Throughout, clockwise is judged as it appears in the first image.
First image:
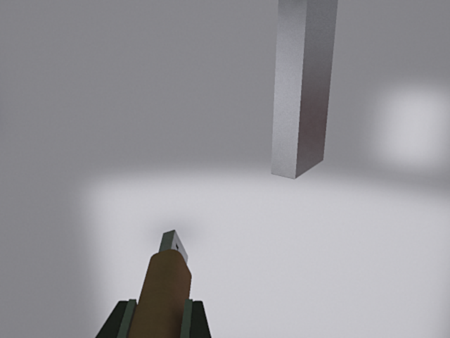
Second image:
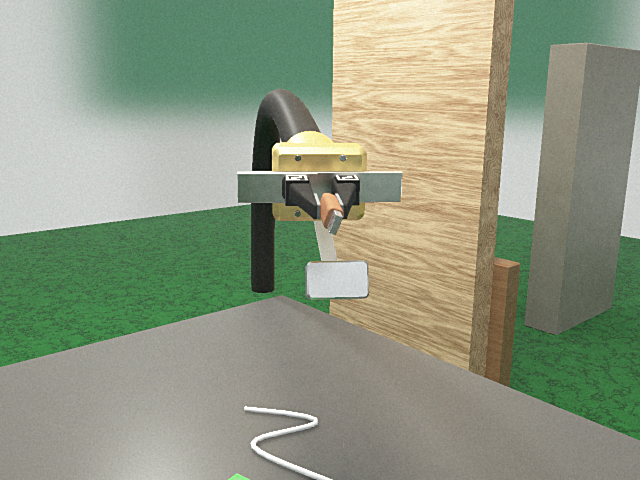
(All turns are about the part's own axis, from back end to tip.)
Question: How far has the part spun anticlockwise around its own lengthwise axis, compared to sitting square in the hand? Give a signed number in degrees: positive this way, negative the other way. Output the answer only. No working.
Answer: +20
